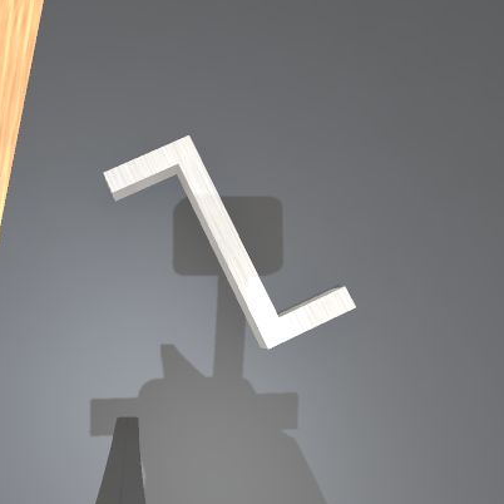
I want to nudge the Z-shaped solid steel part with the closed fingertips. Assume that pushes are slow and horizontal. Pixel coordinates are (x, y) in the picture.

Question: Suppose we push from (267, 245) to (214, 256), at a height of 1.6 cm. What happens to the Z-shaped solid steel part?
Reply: It slides, and turns clockwise by about 15° (seen from above).
